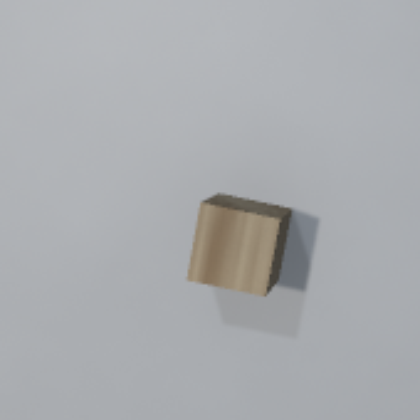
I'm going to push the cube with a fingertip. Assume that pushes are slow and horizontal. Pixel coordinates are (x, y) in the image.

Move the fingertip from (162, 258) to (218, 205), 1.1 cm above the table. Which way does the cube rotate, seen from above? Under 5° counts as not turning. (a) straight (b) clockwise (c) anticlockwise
b
